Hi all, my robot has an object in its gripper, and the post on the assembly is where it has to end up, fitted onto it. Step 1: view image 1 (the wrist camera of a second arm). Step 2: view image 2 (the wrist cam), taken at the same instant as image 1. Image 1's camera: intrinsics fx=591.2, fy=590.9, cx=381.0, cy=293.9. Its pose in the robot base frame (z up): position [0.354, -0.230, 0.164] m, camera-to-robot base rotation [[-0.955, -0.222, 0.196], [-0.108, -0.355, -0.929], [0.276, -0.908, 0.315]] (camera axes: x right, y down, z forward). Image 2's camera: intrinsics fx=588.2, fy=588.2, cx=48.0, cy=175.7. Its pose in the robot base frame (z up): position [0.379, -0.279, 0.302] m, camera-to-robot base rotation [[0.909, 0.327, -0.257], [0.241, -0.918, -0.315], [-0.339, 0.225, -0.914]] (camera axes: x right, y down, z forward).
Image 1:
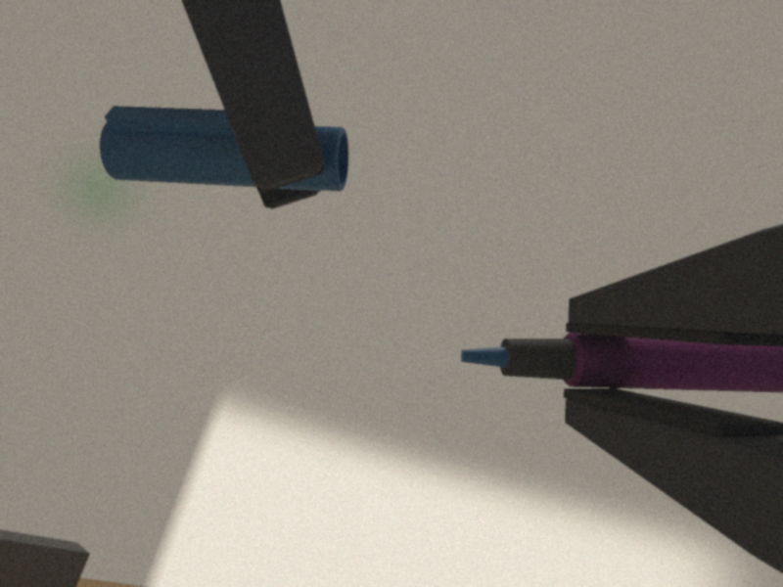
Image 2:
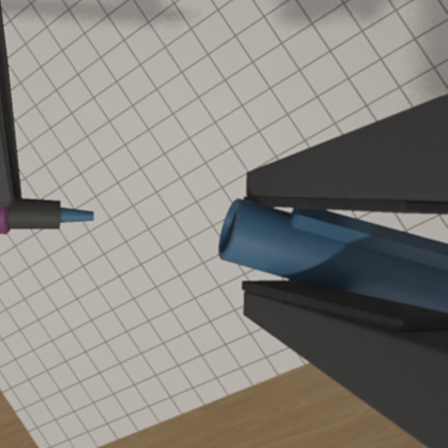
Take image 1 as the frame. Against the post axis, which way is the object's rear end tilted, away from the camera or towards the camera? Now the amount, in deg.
14 degrees away
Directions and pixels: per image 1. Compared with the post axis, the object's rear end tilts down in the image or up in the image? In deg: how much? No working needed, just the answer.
1 degree up
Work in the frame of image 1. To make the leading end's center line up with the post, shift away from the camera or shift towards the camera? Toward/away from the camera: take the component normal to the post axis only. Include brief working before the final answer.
Image 1: leading end at [343, 159], post at [462, 355]
Image 2: leading end at [227, 228], post at [93, 216]
Let g be the gap along the axis, d the offset away from image 1's camera, and s the offset downward in image 1
s ≈ -30.2 mm
In image 1 it looks 19.2 mm out along the axis: 0.97 g + 0.25 d + 0.04 s = 19.2
In image 2 it looks 1.2 mm across the axis (down is positive): 1.0 d + 0.05 s = 1.2
Solving: g = 20.3 mm, d = 2.7 mm
Final answer: Towards
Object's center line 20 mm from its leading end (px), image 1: [222, 154]
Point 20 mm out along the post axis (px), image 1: [338, 351]
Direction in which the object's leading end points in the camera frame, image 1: [0.99, 0.07, -0.13]
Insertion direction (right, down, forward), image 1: [0.99, 0.04, 0.12]
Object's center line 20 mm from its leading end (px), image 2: [357, 265]
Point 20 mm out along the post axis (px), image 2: [190, 219]
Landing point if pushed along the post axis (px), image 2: [96, 223]
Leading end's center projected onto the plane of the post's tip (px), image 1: [469, 168]
